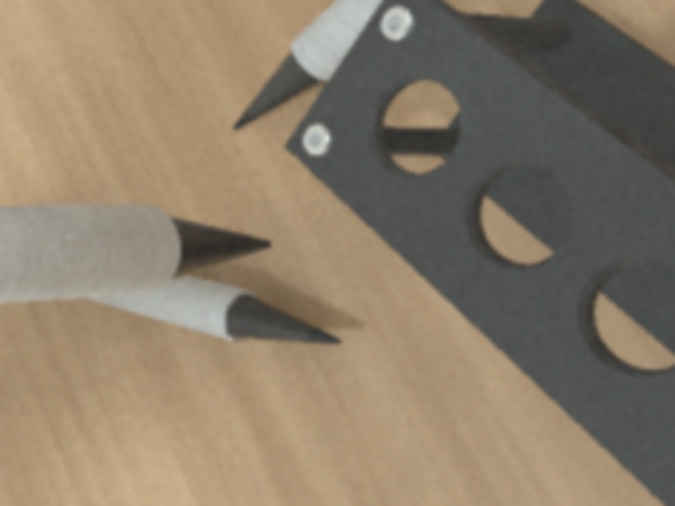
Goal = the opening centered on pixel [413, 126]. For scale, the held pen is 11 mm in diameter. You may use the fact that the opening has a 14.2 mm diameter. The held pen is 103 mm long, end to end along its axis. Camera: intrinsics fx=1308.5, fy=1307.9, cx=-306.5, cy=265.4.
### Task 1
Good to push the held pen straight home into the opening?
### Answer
No. Swing the held pen's tail end 4 degrees away from the viewer, pivoting on its leading end. Shift the held pen 16.5 mm toward the top of the picture and 12.0 mm away from the viewer. Then guide it straight in.
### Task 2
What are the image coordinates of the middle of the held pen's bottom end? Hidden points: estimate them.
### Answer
(268, 244)
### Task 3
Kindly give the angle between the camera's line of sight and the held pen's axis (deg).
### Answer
37
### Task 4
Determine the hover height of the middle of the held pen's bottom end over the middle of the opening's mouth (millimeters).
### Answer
43.8
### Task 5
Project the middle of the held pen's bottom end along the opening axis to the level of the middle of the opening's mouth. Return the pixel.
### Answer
(485, 237)
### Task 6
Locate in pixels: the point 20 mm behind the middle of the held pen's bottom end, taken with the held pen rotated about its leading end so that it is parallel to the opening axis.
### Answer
(152, 247)
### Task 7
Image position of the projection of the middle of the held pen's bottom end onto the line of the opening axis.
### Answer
(200, 121)
